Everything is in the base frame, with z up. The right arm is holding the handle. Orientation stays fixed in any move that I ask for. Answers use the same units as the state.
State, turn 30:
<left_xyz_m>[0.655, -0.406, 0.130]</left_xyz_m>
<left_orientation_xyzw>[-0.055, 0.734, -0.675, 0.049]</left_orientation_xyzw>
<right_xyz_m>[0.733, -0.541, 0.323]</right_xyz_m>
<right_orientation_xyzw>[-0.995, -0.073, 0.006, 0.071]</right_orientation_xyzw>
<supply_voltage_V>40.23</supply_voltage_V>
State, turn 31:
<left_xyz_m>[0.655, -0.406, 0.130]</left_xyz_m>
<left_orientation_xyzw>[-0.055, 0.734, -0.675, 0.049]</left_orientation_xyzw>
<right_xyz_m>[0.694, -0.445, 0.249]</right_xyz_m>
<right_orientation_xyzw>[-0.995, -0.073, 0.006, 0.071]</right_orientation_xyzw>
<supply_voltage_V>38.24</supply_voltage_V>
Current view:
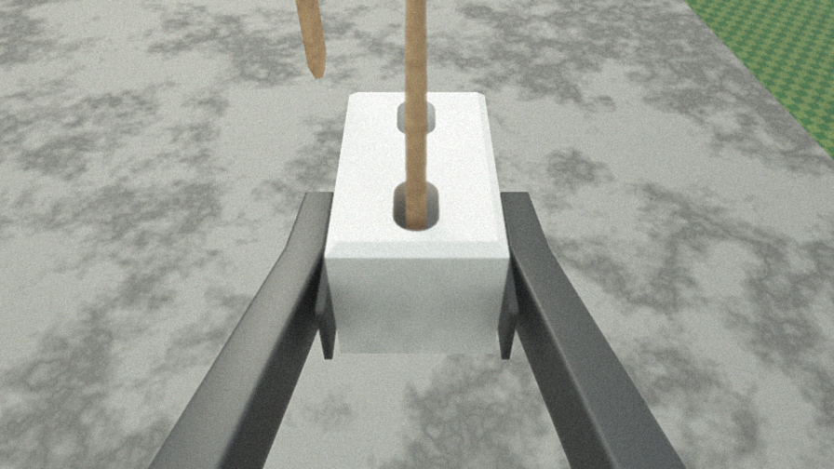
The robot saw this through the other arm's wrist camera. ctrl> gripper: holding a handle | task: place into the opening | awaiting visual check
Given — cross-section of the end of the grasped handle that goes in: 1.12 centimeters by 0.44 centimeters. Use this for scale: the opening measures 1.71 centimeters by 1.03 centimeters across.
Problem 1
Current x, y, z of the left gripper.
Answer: [0.655, -0.406, 0.130]
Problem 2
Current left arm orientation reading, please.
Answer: [-0.055, 0.734, -0.675, 0.049]
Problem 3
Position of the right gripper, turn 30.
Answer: [0.733, -0.541, 0.323]
